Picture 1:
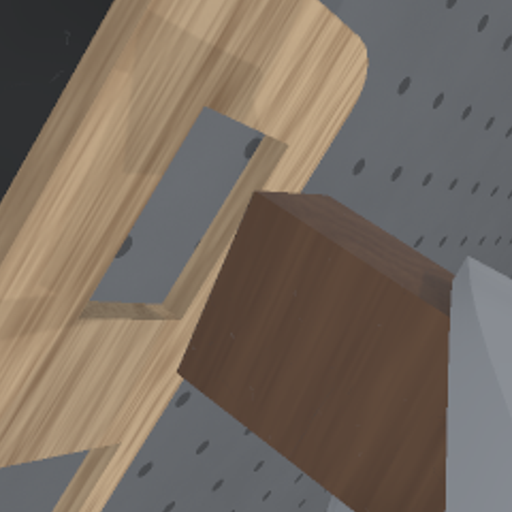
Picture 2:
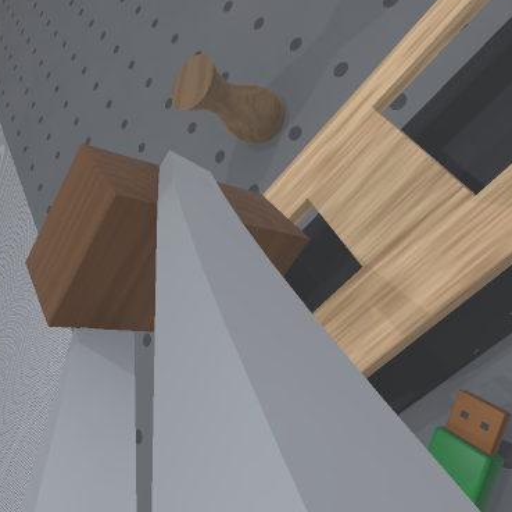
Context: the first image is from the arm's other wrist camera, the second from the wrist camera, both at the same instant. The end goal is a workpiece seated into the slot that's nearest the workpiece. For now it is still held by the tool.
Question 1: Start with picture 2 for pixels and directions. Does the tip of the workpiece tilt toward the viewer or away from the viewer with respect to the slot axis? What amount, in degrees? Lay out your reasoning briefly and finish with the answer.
Tip at (253, 264)
50 mm back along its center line: (114, 241)
If it were straight, that would be at (118, 227)
The difference has a component of 1.1 px away from the viewer
At about 2.23 px/mm, that's 1.1 / 2.23 = 0.5 mm
Its rear end leans asin(0.5 / 50) = 1° that way, so its tip points toward the viewer
Answer: toward, 1 degree
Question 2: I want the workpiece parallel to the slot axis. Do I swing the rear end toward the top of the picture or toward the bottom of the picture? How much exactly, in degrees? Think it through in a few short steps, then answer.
Tip at (253, 264)
50 mm back along its center line: (114, 241)
If it were straight, that would be at (118, 227)
The difference has a component of 13.7 px toward the bottom of the picture
At about 4.12 px/mm, that's 13.7 / 4.12 = 3.3 mm
Its rear end leans asin(3.3 / 50) = 4° that way, so its tip points toward the top of the picture
Answer: up, 4 degrees
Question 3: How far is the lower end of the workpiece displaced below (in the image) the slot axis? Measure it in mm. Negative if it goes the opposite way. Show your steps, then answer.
Tip at (253, 264), slot at (286, 276)
Gap along the axis ≈ 16.4 mm
Pushed straight in, it lands at (287, 273)
Its miss has a component of 3.3 px toward the top of the picture
Scale that way ≈ 3.17 px/mm
Offset = 3.3 / 3.17 = 1.0 mm
Answer: -1.0
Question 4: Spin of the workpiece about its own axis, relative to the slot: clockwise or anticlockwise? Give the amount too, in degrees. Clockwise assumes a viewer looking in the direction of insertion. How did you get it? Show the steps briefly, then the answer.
Across its tip, its midline runs from (224, 308) to (284, 216)
Matched to the slot, that would run from (220, 301) to (290, 223)
So it's rolled about 9° anticlockwise
Answer: anticlockwise, 9 degrees
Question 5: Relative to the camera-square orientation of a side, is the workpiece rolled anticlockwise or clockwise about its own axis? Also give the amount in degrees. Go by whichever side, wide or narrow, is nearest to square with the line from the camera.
clockwise, 32 degrees
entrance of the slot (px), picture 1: (191, 225)
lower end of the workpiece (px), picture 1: (253, 279)
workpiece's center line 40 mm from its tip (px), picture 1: (428, 402)
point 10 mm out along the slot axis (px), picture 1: (229, 255)
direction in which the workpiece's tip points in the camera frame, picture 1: [-0.80, -0.52, 0.30]
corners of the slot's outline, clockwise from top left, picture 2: (307, 197), (362, 267), (264, 356), (225, 283)
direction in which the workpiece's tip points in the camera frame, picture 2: [0.80, 0.21, 0.57]
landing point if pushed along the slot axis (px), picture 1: (190, 230)
